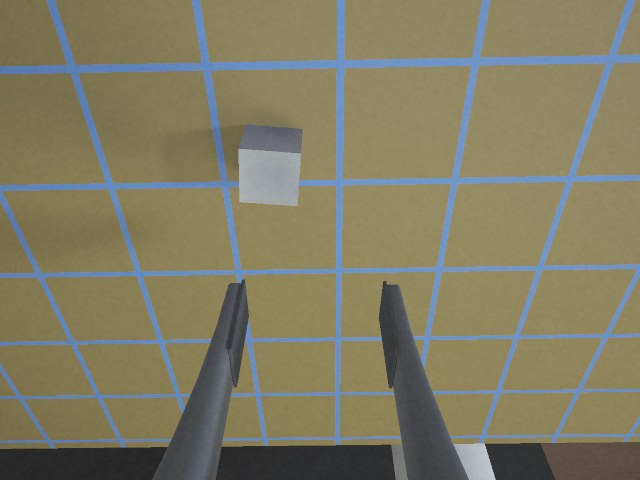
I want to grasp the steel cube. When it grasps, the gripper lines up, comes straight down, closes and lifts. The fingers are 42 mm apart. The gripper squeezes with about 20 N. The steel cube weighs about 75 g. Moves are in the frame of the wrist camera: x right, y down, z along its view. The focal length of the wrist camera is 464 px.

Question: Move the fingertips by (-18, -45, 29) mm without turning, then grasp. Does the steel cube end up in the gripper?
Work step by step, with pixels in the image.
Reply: Open fingertips: (211, 169) and (322, 171)
Their height above the table: 11 mm
Way in: clear.
The fingers overlap it by 11 mm from their tips.
Width at the pads: 21 mm
Once gripped, the pads press on it head-on.
Weight: about 75 g
Center of mass: (271, 164), 3 mm horizontally from the middle of where it's gripped
The pads can hold that.
Answer: Yes.
